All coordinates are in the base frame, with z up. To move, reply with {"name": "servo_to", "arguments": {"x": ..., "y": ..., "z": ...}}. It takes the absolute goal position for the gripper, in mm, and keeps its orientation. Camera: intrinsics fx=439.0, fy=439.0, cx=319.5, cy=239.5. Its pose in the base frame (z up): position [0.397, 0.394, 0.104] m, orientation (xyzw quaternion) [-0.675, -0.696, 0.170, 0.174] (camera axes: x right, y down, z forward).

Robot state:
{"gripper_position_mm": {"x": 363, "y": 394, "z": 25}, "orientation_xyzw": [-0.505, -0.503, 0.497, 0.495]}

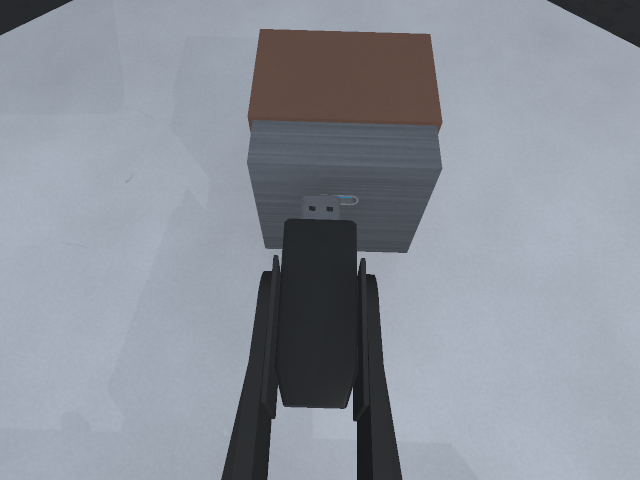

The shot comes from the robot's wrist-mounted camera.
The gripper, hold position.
{"name": "servo_to", "arguments": {"x": 363, "y": 394, "z": 25}}

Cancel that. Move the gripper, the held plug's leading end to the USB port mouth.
{"name": "servo_to", "arguments": {"x": 362, "y": 397, "z": 24}}
